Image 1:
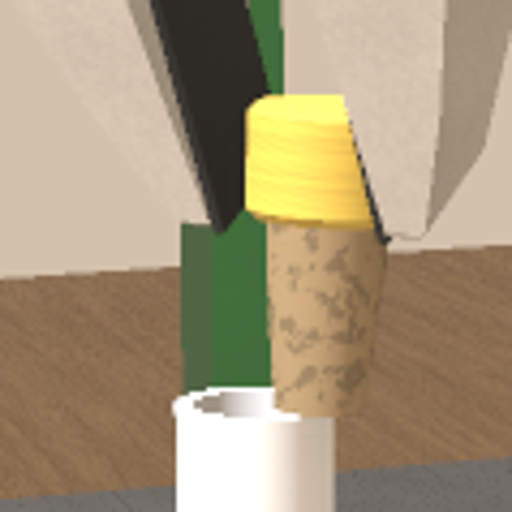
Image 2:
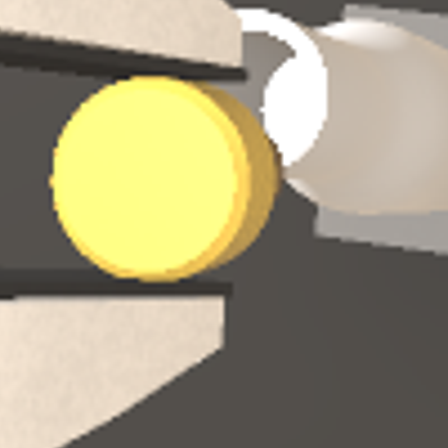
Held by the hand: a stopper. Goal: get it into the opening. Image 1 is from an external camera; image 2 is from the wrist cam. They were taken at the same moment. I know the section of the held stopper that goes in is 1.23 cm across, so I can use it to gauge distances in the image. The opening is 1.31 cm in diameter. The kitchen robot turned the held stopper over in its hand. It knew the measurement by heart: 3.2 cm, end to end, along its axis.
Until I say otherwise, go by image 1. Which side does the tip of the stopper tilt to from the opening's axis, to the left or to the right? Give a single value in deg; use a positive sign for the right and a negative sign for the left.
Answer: -3
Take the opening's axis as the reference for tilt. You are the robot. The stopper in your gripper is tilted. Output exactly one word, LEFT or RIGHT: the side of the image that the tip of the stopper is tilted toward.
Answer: LEFT
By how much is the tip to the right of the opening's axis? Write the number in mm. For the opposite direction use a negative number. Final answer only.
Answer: +7
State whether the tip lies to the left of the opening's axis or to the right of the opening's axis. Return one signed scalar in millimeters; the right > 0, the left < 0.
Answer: +7
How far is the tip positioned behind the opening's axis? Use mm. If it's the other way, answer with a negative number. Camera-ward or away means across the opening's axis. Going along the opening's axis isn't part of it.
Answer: -4
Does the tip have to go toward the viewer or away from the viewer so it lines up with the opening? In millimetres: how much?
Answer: away, 4 mm
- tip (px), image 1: (319, 407)
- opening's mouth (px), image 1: (254, 403)
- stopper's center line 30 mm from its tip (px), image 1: (333, 119)
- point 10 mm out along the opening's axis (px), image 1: (253, 310)
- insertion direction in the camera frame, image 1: [0.03, 0.97, 0.24]
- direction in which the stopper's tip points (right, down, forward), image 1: [-0.02, 0.97, 0.23]
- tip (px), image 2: (238, 170)
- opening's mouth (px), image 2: (246, 93)
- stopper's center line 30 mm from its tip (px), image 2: (152, 180)
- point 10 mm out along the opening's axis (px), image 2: (218, 87)
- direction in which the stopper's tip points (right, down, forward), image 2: [0.20, -0.05, 0.98]
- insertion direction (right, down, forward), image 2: [0.23, -0.01, 0.97]
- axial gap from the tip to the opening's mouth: 0 mm
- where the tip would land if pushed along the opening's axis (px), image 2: (240, 170)
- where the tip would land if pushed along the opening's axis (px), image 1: (319, 411)
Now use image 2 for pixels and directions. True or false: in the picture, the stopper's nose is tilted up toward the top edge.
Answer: True
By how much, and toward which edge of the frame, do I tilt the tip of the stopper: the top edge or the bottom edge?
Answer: 2° toward the bottom edge
